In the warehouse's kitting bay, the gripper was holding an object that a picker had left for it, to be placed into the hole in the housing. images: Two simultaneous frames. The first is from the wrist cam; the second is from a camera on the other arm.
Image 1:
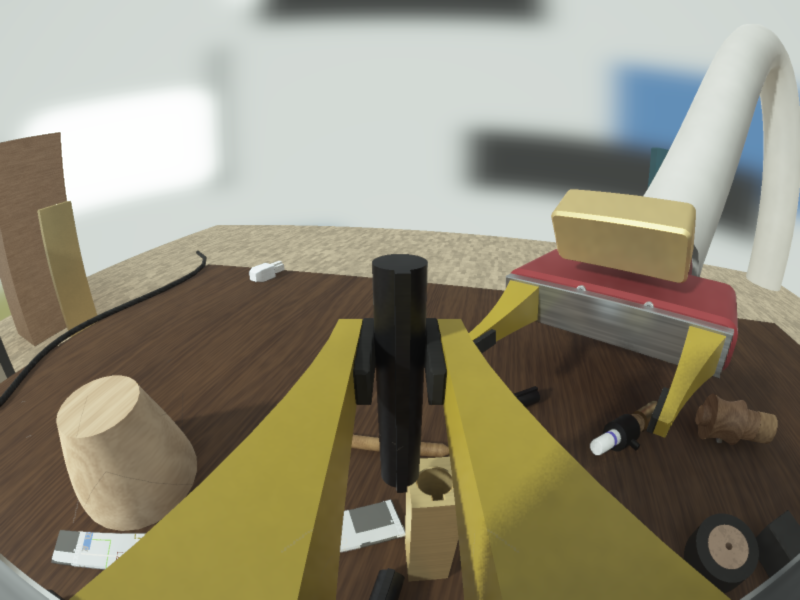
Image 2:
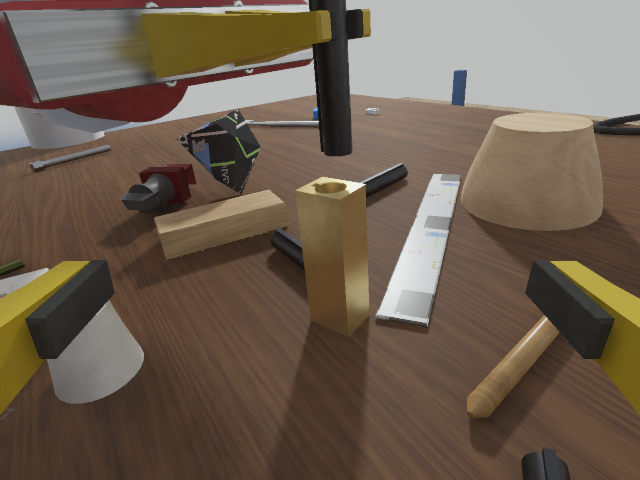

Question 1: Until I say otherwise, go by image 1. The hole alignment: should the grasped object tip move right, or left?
Right

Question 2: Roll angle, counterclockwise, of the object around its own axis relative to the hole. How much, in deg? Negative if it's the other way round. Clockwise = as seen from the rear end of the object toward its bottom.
1

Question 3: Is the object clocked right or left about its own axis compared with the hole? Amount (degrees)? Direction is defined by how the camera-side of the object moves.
Right, 1 deg

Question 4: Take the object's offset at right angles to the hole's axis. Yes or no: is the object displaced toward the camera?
Yes

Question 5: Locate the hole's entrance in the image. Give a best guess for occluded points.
(435, 480)

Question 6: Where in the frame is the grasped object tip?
(400, 473)

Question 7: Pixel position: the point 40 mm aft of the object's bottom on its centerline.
(399, 314)

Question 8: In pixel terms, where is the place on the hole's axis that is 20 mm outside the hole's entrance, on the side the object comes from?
(441, 424)

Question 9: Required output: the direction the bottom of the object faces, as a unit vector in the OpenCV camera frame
[0.00, 0.92, 0.40]

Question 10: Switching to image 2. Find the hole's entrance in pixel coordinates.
(330, 187)

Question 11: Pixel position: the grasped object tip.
(338, 152)

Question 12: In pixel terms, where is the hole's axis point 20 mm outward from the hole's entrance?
(325, 116)

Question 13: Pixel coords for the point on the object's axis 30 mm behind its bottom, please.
(331, 41)

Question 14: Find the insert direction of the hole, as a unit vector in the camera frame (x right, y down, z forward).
[0.08, 0.88, 0.47]

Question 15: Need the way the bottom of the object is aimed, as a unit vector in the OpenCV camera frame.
[0.08, 0.88, 0.47]

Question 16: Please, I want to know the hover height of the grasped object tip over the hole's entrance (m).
0.0076 m

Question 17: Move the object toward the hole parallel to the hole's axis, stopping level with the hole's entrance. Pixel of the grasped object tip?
(339, 176)

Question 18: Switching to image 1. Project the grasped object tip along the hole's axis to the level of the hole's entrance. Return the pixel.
(400, 492)
